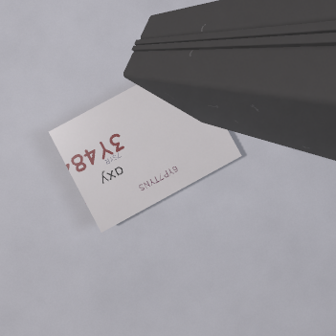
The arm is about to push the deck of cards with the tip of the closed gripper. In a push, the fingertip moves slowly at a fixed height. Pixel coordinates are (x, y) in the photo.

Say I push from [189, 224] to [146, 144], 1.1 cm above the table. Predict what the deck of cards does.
It slides along with almost no turn.
